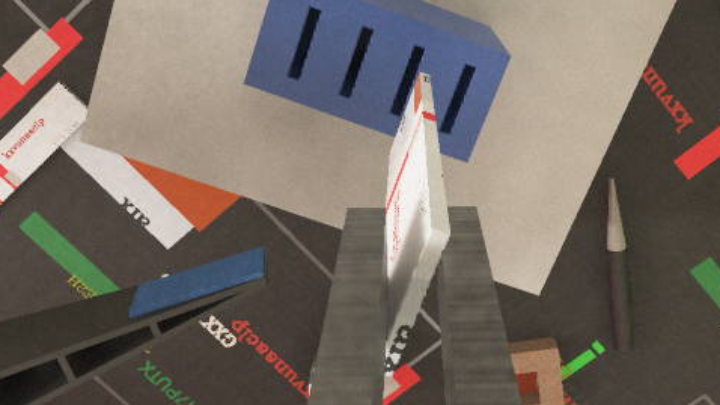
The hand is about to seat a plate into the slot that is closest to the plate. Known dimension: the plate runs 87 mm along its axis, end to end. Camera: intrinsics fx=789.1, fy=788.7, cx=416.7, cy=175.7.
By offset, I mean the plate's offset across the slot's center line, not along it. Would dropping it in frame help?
Yes
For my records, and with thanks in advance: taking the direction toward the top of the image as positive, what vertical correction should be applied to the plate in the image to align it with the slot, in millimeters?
-2 mm
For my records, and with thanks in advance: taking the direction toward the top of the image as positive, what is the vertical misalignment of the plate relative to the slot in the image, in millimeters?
+2 mm
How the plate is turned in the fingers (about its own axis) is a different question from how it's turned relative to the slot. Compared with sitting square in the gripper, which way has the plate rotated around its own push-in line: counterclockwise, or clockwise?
It has rotated clockwise, by 21 degrees.
